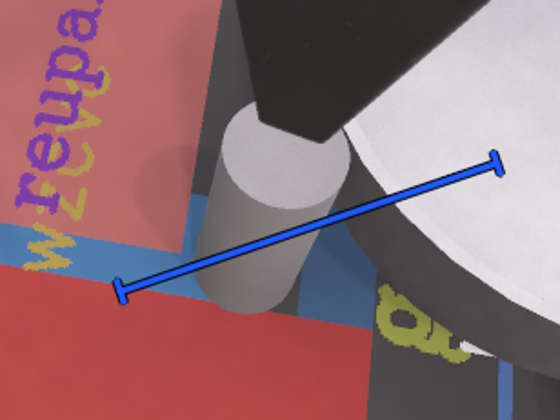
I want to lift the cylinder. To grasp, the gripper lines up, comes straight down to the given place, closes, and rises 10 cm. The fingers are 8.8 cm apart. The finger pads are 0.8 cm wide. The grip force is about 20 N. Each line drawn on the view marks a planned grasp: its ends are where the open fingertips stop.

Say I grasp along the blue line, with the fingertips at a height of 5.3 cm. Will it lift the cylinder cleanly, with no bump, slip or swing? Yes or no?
No
